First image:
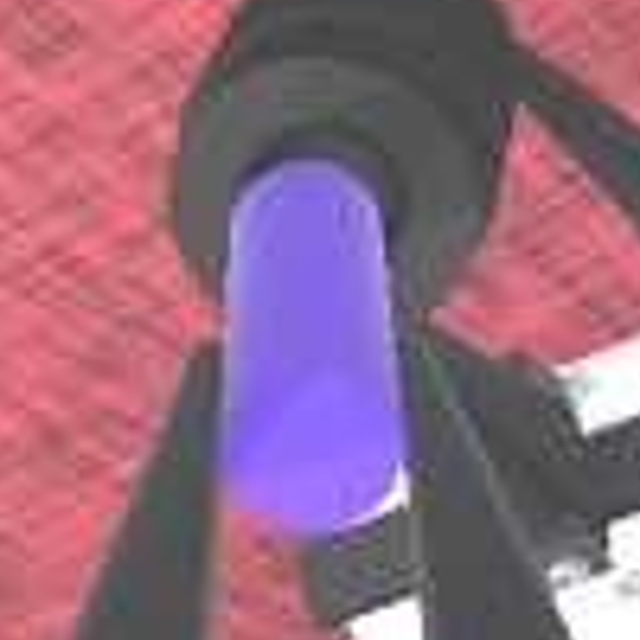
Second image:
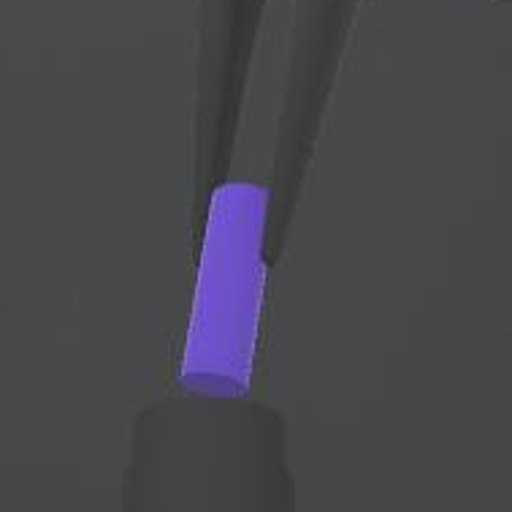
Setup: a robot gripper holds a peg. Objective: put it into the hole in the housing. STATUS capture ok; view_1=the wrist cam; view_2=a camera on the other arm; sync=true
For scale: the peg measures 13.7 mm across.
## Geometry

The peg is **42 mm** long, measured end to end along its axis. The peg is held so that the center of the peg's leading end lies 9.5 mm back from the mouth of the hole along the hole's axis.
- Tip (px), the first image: (306, 231)
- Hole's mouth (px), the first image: (321, 208)
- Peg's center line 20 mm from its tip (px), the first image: (308, 324)
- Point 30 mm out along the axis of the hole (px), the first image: (269, 345)
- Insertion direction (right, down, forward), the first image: [0.12, -0.38, 0.92]
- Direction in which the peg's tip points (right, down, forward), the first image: [-0.04, -0.37, 0.93]
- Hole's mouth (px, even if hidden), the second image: (209, 426)
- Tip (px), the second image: (213, 385)
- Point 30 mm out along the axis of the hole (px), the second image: (210, 291)
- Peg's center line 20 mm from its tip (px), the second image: (228, 295)
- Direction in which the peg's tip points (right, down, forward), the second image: [-0.15, 0.96, -0.25]
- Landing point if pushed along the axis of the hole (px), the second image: (213, 429)
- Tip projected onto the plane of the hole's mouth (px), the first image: (321, 191)
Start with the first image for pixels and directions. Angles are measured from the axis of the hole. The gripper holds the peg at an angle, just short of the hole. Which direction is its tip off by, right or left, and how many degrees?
Left, 9 degrees
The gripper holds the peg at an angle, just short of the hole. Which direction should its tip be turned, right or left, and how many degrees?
Right, 9 degrees
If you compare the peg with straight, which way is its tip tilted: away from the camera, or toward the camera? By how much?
Away from the camera, 3 degrees
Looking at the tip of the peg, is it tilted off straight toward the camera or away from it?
Away
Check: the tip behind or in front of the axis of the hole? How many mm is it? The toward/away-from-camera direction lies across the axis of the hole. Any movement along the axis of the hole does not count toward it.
1.6 mm in front
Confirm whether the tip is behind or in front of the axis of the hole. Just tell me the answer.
In front
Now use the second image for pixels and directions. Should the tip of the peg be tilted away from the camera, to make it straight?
No
